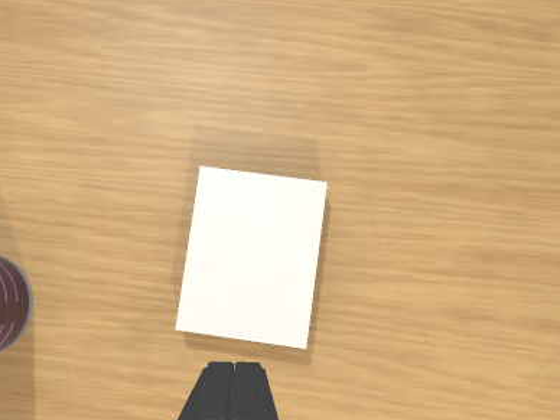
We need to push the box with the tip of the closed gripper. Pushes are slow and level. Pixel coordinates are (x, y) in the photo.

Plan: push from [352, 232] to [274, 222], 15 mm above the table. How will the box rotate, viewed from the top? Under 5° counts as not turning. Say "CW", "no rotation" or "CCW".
CCW
